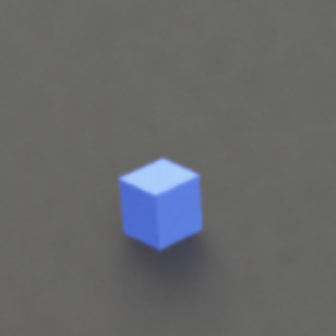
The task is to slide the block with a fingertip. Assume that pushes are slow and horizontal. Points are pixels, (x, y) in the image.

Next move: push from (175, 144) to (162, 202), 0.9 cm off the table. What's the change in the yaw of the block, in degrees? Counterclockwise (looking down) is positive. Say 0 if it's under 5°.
0
